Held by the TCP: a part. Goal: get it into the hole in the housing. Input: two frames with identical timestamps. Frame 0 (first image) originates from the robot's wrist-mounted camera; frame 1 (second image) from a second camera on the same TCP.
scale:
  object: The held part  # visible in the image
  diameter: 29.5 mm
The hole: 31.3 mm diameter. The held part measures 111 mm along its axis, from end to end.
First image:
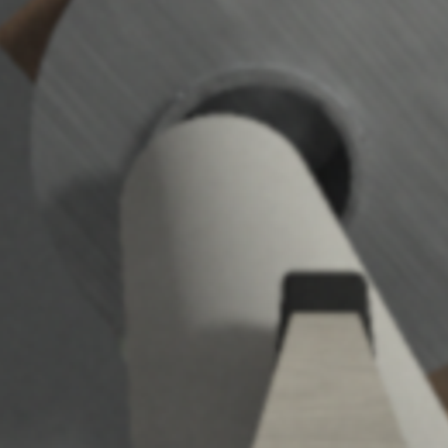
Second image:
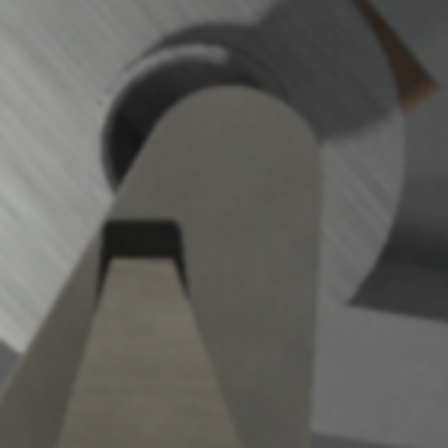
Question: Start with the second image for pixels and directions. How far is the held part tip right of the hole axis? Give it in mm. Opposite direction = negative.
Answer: 5.2

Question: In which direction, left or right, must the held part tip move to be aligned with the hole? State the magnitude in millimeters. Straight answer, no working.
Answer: left, 5.2 mm

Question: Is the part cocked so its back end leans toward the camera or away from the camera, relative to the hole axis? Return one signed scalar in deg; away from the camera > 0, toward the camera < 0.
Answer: -3
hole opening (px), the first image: (257,179)
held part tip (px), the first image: (218,209)
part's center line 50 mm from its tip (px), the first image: (259,350)
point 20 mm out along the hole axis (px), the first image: (250,218)
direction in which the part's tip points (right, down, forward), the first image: [-0.17, -0.21, 0.96]
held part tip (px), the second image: (233,173)
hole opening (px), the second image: (196,148)
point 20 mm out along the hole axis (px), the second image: (203,186)
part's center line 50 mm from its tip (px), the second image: (194,300)
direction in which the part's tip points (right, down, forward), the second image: [0.17, -0.19, 0.97]
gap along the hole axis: 14.6 mm
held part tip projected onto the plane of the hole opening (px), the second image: (226,146)
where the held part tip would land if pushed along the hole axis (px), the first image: (225,181)

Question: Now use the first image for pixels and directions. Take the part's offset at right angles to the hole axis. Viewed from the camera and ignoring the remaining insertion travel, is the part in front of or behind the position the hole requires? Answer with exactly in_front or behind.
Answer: behind

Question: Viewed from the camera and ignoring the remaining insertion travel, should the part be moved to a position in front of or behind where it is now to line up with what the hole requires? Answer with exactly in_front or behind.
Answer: in_front
